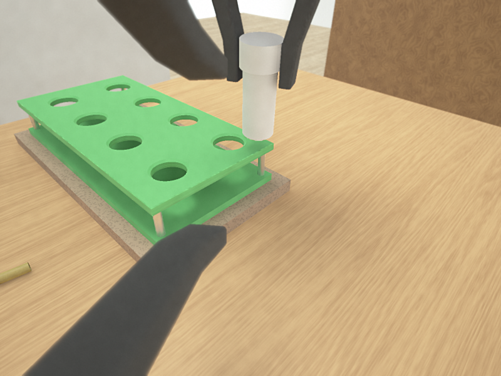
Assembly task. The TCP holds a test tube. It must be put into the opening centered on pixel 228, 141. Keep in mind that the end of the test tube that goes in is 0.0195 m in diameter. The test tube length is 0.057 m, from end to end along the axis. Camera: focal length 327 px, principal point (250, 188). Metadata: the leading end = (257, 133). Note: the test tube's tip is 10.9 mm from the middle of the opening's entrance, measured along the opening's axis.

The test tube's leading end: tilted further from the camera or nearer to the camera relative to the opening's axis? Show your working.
If it were straight, the test tube would be seen about 63° from end-on
It's seen about 58° from end-on
Its back end leans 63 - 58 = 5° nearer to the camera, so its leading end points further from the camera
Answer: Further
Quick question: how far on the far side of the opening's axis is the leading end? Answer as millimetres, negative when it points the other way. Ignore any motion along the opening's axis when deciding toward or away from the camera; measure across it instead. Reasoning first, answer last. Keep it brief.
Leading end at (257, 133), opening at (228, 141)
Gap along the axis ≈ 10.9 mm
Pushed straight in, it lands at (257, 148)
Its miss has a component of 6.5 px nearer to the camera
Scale that way ≈ 0.74 px/mm
Offset = 6.5 / 0.74 = 8.8 mm
Answer: -8.8
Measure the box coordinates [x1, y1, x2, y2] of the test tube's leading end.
[243, 125, 271, 140]
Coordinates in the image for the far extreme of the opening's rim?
(229, 133)
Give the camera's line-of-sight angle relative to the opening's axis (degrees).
61°
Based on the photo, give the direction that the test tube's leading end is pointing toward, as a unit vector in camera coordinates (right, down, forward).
[-0.02, 0.75, 0.67]
